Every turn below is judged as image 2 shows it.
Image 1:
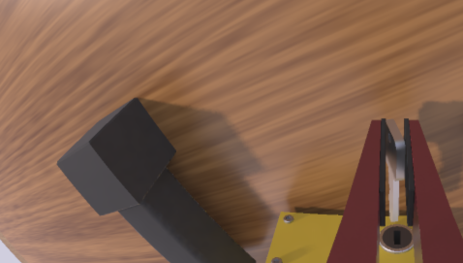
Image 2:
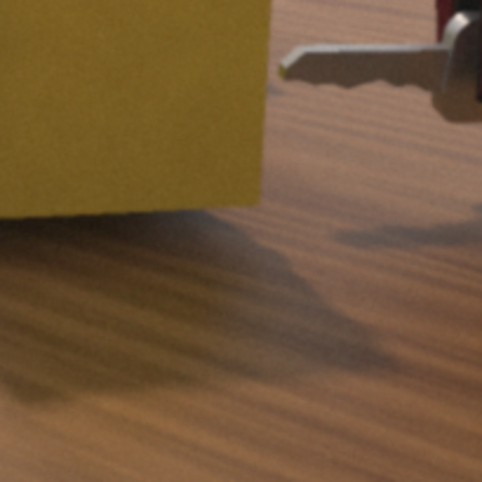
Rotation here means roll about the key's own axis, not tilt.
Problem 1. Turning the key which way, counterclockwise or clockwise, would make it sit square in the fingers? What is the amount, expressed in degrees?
counterclockwise, 15°
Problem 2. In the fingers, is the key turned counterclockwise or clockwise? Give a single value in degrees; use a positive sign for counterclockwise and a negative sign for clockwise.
-15
